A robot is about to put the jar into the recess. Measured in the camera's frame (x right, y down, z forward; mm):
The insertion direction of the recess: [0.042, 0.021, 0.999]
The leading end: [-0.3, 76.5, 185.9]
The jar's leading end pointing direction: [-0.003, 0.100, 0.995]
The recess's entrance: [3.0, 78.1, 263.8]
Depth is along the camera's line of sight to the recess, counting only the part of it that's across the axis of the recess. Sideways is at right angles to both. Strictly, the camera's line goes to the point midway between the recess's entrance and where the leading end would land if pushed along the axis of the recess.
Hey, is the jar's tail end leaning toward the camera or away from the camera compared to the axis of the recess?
Toward
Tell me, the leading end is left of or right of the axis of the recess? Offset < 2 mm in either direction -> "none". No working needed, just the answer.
none
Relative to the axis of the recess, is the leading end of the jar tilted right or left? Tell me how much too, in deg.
Left, 2°
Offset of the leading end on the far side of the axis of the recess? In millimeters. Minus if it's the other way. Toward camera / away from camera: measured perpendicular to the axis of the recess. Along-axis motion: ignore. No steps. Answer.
0.0
